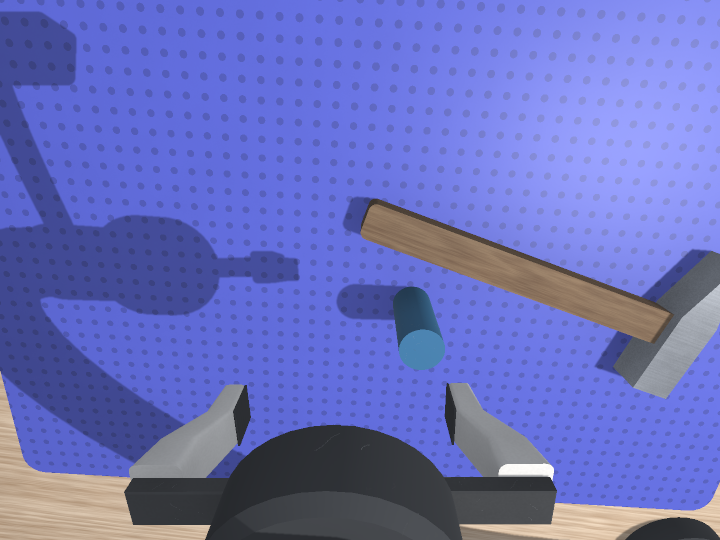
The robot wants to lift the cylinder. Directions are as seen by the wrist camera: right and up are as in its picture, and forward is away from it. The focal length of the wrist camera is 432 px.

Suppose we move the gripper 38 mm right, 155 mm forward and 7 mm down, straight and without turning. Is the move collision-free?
No

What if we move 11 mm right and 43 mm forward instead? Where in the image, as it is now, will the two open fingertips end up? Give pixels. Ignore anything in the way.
(292, 375) and (449, 374)

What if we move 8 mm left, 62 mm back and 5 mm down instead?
(154, 493) and (460, 493)
